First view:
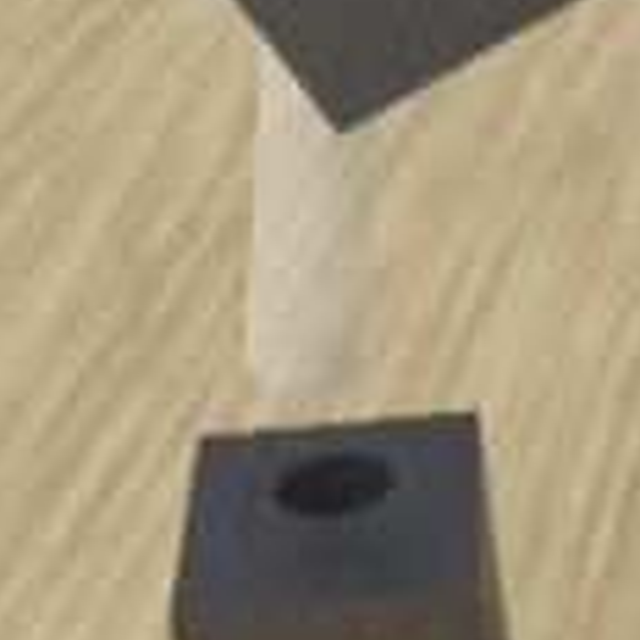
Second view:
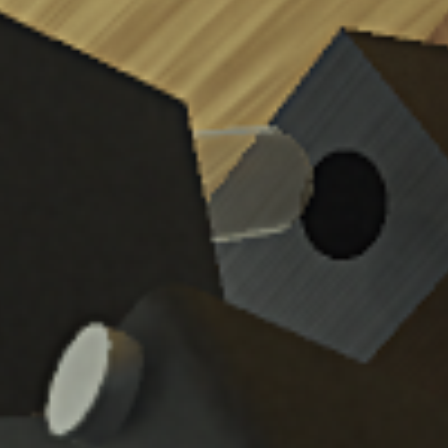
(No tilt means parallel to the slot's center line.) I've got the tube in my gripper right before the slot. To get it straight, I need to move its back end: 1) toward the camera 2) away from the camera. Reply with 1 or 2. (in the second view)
2
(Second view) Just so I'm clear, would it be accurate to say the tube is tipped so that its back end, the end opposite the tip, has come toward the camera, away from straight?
Yes
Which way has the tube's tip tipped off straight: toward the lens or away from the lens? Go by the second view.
Away from the lens, by 9°.
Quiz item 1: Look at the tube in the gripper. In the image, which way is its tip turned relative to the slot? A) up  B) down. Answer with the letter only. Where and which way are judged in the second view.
A
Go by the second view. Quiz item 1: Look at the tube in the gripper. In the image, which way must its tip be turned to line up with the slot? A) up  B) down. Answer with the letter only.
B
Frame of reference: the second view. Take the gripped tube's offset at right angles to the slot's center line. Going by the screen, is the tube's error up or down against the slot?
The error is up on the screen.
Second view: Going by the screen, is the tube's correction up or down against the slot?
The correction is down on the screen.
